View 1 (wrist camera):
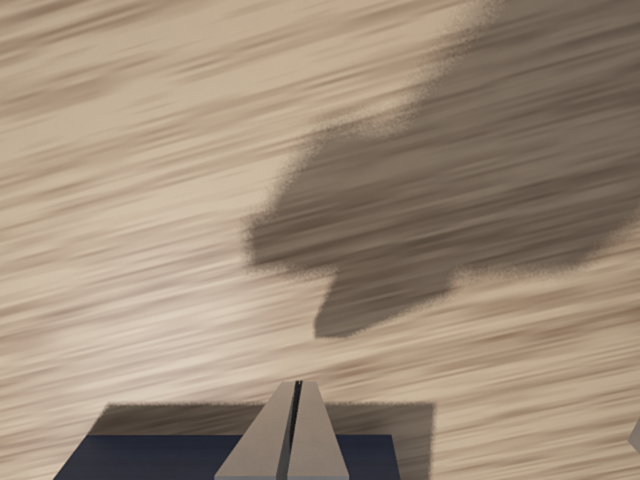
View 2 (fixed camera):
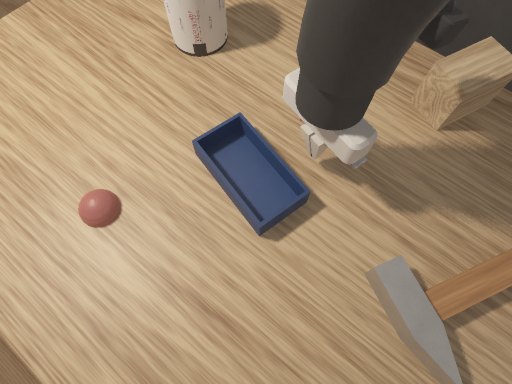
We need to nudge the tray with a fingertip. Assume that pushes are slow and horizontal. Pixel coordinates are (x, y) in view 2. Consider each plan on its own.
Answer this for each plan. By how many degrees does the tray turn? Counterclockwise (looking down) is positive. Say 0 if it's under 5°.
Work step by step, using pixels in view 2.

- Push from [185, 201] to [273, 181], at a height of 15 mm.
Center of mass: [249, 173]
Looking along the push, its line passes 18 mm right of the center of mass.
Pushing on the right turns it counterclockwise.
Answer: 34

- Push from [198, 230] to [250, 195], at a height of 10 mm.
Center of mass: [249, 173]
Looking along the push, its line passes 22 mm right of the center of mass.
Pushing on the right turns it counterclockwise.
Answer: 15

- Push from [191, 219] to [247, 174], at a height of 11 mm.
Center of mass: [249, 173]
The line of the push goes through the center of mass.
That leaves almost no lever to turn it.
Answer: 0

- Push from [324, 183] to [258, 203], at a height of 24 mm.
Center of mass: [249, 173]
Looking along the push, its line passes 41 mm left of the center of mass.
Pushing on the left turns it clockwise.
Answer: -36

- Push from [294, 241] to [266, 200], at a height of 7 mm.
Center of mass: [249, 173]
Looking along the push, its line passes 1 mm left of the center of mass.
That leaves almost no lever to turn it.
Answer: 0

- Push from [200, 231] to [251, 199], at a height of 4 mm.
Center of mass: [249, 173]
Looking along the push, its line passes 25 mm right of the center of mass.
Pushing on the right turns it counterclockwise.
Answer: 16
